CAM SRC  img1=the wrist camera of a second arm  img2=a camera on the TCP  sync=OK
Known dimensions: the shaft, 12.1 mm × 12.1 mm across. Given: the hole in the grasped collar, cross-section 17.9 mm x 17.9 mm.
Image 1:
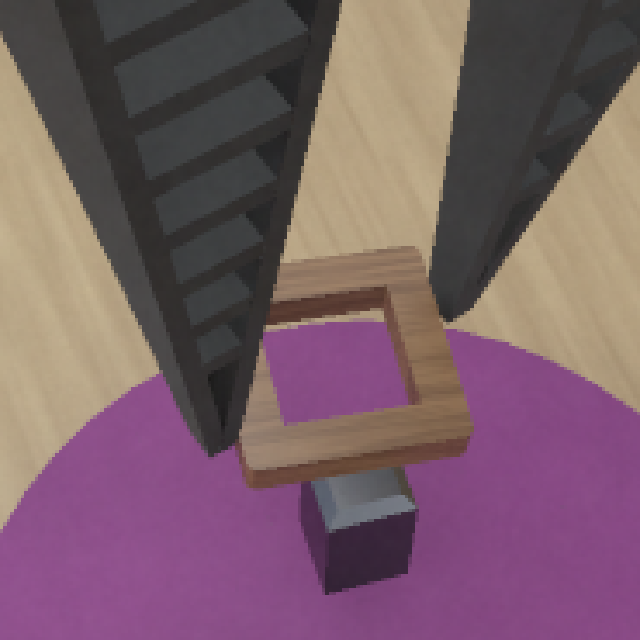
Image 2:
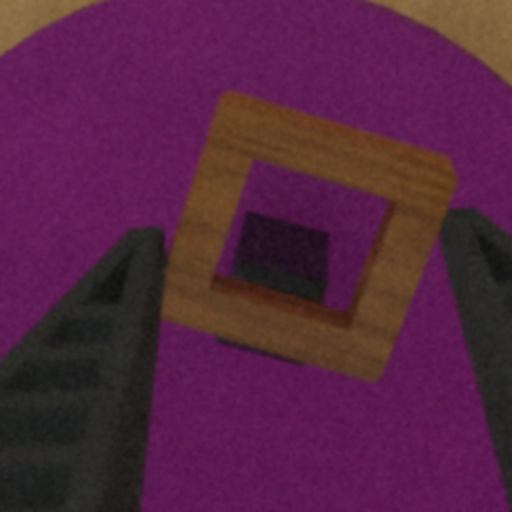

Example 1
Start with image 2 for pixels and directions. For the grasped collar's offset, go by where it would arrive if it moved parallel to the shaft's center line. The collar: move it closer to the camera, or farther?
Farther

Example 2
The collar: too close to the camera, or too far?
Too close

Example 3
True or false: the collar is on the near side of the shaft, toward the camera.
True

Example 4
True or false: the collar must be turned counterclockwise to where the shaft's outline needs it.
True

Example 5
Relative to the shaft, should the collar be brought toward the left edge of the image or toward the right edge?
It should be brought toward the left edge.

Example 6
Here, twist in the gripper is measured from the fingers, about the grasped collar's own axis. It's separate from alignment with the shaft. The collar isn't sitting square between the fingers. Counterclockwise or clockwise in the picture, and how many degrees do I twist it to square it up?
Counterclockwise, 22.1°

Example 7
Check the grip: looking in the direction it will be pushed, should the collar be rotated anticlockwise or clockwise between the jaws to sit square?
It should be rotated anticlockwise between the jaws.

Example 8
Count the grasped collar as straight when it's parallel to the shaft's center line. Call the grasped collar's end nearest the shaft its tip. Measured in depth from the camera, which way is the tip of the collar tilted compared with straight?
Toward the camera

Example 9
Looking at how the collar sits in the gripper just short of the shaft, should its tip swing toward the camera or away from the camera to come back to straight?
Its tip should swing 2.7° away from the camera.

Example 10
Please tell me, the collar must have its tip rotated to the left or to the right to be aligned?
To the right.
